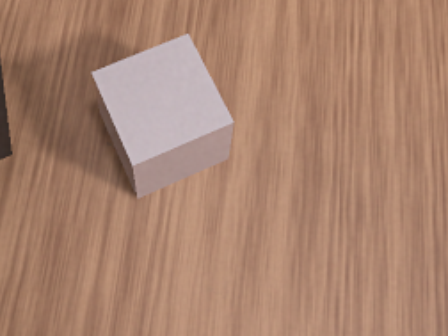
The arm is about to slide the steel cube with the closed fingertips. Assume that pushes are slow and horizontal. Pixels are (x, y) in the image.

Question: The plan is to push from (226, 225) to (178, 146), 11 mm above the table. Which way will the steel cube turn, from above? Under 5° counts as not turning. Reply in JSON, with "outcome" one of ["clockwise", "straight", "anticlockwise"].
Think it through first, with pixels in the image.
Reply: In the image, it goes mostly up.
The center of mass is at (162, 117).
The push's line passes through the center of mass.
Pushing up, through the center of mass, slides it with almost no turn.
Answer: {"outcome": "straight"}
